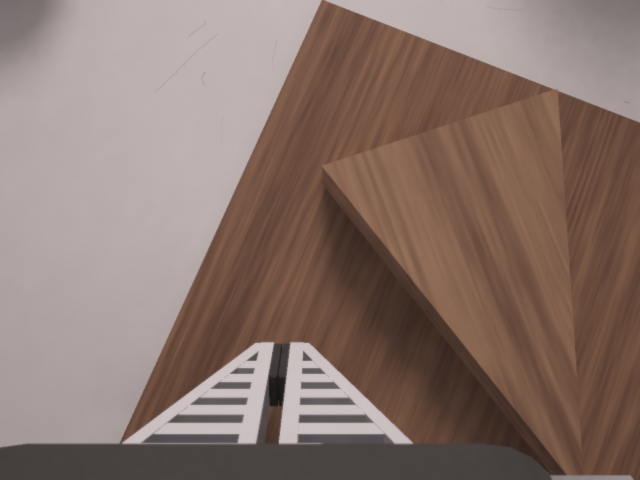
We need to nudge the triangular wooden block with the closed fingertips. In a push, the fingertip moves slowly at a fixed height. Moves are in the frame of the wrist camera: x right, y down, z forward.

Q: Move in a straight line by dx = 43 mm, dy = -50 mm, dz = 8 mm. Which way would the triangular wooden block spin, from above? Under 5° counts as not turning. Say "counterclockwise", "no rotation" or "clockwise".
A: clockwise

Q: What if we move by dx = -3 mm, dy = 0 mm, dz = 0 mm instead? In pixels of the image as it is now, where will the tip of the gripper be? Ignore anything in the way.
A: (270, 357)

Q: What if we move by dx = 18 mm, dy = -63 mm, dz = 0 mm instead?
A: (351, 114)
